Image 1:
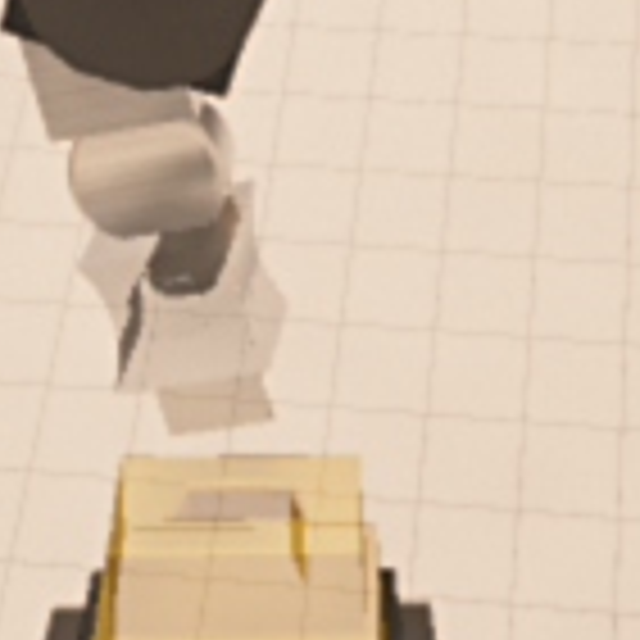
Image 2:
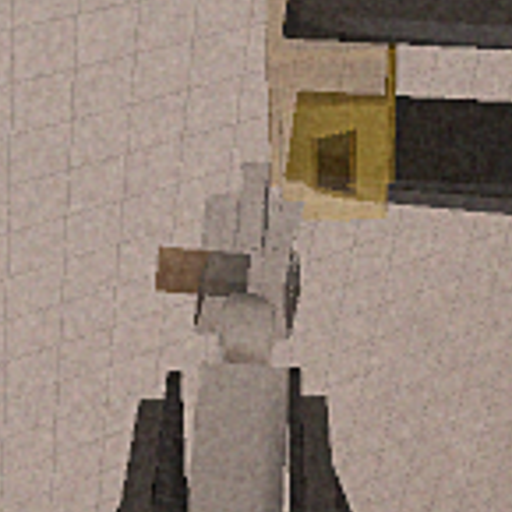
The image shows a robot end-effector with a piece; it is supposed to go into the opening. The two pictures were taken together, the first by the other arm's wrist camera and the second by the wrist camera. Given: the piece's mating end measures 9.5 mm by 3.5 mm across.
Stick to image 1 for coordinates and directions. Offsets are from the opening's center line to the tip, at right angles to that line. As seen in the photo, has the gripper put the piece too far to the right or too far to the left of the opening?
It has put it too far to the left.
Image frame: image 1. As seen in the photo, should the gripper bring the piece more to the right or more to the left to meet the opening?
It should bring it more to the right.
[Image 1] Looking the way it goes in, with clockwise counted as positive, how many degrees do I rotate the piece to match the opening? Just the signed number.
-7
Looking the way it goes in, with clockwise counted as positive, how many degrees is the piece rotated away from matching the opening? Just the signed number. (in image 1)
+7
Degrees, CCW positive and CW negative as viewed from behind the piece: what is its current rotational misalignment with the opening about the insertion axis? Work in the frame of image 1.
-7°
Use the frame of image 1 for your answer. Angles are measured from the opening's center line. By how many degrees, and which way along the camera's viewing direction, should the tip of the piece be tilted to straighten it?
4° away from the camera
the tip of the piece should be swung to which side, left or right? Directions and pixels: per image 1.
left
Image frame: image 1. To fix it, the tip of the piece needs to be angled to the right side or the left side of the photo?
It needs to be angled to the left side.
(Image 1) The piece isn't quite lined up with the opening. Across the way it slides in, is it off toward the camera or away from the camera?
away
